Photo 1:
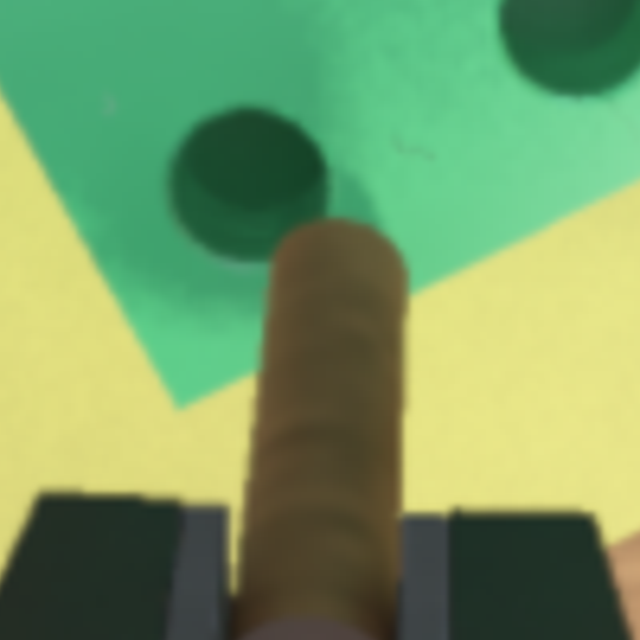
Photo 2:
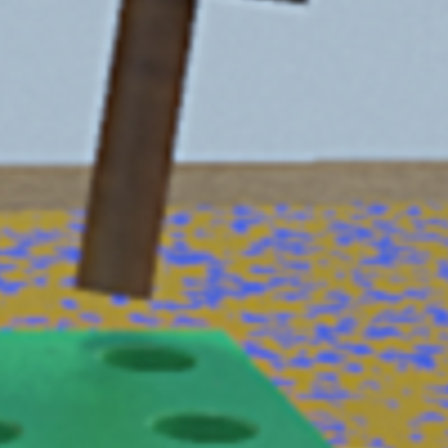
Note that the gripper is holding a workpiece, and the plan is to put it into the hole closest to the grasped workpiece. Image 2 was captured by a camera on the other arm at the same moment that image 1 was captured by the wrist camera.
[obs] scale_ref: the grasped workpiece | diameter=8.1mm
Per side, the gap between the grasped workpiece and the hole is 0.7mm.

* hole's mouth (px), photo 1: [250, 188]
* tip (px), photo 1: [338, 279]
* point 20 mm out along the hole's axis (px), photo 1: [240, 282]
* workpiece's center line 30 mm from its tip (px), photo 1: [316, 575]
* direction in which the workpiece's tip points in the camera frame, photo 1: [0.00, -0.28, 0.96]
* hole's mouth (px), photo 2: [148, 357]
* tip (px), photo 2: [112, 294]
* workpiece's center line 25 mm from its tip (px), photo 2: [151, 51]
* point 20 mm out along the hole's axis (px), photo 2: [161, 160]
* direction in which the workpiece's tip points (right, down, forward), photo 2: [-0.16, 0.99, -0.07]
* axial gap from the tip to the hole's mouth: 5 mm
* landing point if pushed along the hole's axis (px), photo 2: [109, 340]
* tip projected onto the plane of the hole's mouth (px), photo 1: [338, 257]
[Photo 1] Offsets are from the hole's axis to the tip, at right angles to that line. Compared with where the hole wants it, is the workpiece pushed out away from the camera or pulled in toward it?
Pushed out
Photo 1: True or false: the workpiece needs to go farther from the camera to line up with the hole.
False
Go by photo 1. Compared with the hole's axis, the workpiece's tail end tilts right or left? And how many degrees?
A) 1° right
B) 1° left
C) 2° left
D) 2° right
C
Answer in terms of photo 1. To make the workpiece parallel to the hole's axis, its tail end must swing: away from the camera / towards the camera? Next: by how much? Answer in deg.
towards, 13°
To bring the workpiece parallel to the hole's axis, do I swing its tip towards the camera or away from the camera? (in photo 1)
away
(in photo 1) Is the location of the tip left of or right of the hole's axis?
right
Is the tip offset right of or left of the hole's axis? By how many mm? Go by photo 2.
left, 4 mm
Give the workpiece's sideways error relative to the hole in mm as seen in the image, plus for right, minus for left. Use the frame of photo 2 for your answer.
-4 mm
